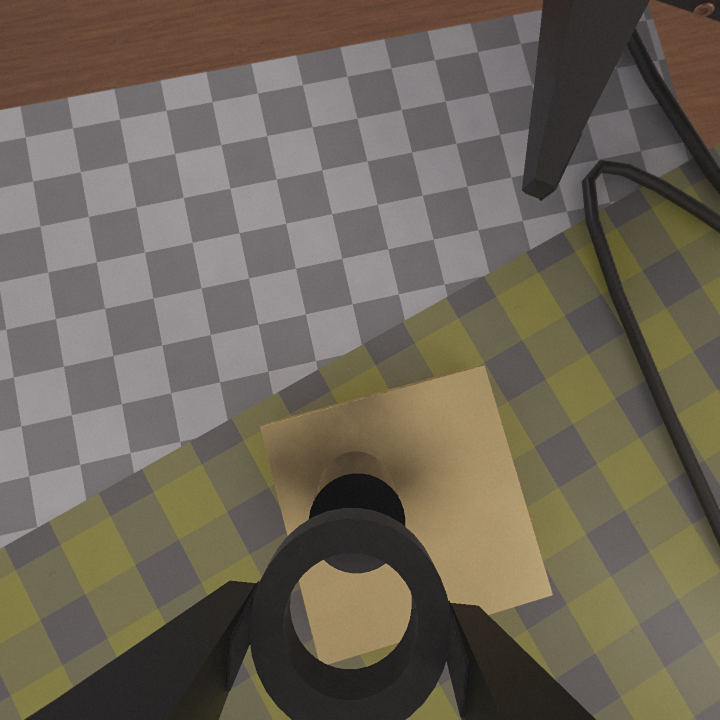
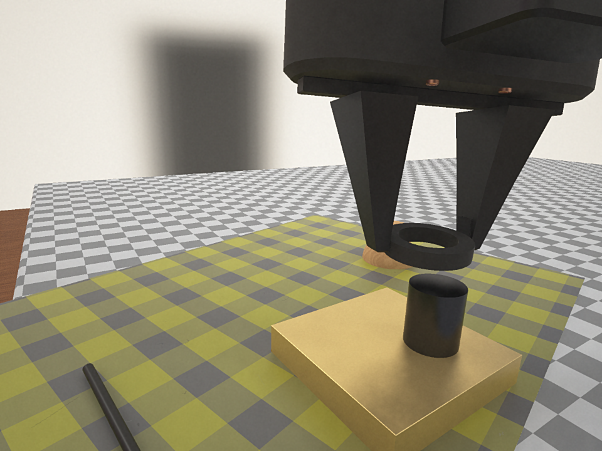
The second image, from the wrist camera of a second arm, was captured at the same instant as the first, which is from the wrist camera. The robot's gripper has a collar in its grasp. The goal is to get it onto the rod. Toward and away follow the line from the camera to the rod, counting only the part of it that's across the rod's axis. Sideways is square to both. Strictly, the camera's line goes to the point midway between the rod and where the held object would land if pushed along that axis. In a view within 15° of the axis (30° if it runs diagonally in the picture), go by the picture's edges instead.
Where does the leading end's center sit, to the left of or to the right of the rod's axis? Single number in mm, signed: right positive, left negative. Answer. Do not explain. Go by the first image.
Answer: -1.8
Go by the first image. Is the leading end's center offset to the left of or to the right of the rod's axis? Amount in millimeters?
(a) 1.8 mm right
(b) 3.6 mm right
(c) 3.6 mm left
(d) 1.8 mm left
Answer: d
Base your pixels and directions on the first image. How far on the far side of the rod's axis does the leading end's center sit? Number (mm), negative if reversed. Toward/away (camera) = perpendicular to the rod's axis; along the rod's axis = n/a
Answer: 13.2
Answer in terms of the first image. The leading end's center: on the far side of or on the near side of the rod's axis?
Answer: far side
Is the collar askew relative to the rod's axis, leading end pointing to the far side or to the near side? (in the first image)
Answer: far side
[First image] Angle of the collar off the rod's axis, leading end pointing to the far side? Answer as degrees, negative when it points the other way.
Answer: 3
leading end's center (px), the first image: (351, 602)
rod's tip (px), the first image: (357, 522)
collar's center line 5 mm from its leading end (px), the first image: (351, 616)
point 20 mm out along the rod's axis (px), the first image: (358, 562)
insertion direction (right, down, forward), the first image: [-0.02, 0.07, 1.00]
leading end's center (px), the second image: (425, 252)
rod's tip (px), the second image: (438, 284)
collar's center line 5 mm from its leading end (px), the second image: (426, 242)
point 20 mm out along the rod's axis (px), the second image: (443, 242)
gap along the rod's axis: 10.7 mm
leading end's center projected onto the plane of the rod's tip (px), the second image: (422, 273)
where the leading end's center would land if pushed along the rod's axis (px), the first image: (351, 575)
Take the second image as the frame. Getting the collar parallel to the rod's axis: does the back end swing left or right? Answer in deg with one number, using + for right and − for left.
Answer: -2
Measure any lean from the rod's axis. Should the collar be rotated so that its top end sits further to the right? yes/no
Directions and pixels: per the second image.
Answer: no
